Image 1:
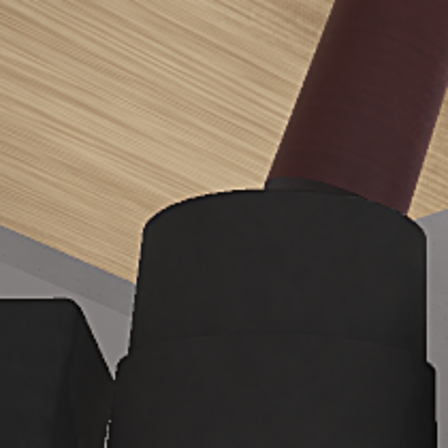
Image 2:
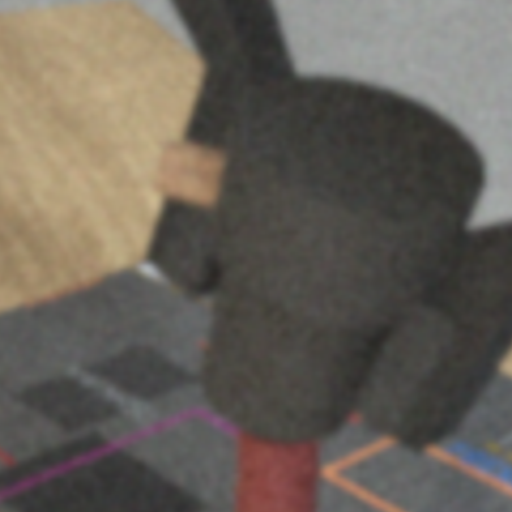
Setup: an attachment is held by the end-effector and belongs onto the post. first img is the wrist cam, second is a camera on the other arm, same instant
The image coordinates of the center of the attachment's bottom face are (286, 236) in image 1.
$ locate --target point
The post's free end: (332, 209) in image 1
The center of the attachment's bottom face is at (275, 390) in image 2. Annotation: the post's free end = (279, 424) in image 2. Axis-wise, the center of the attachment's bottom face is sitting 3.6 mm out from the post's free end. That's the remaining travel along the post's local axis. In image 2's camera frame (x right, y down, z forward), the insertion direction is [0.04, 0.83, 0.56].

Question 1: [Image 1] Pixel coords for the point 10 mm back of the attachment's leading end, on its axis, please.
(278, 373)
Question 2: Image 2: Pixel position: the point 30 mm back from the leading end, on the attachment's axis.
(339, 206)
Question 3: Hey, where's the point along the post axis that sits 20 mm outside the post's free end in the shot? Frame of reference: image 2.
(285, 289)
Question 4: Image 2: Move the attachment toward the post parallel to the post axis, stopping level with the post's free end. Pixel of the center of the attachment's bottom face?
(274, 413)
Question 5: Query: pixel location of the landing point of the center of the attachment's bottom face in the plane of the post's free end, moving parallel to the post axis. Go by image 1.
(302, 193)
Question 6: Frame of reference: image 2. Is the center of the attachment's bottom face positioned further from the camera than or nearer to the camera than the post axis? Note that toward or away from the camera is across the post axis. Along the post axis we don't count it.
further
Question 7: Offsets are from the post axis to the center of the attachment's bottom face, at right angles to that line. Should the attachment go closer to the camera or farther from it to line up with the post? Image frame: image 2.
Closer
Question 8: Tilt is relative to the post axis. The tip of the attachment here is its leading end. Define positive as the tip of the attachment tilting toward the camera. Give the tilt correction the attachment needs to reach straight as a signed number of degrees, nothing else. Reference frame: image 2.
10.5
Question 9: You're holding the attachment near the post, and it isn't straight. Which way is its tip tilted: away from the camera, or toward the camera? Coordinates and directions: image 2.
away
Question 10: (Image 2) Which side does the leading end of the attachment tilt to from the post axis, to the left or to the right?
left
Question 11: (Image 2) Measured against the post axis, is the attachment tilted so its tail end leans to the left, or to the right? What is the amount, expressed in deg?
right, 13.2°
